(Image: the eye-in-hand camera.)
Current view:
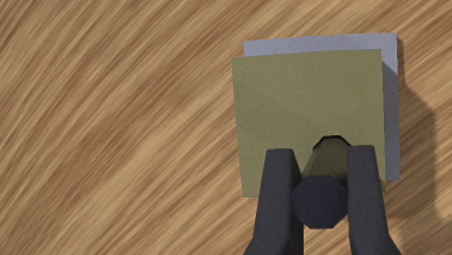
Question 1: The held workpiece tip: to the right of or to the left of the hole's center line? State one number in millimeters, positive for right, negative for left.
0.0

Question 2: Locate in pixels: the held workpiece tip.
(333, 156)

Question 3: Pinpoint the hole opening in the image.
(333, 155)

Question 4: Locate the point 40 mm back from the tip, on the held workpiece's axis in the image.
(322, 194)

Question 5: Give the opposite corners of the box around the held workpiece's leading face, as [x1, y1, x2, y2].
[314, 138, 351, 175]

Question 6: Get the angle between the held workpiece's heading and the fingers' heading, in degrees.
53.6°

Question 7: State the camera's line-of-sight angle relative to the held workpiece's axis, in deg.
11.3°

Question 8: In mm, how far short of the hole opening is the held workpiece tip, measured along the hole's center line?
Unclear from nearly end-on: probably 0 to 12 mm. A look from the side would settle it.

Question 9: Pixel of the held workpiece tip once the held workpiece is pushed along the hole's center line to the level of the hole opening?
(333, 156)
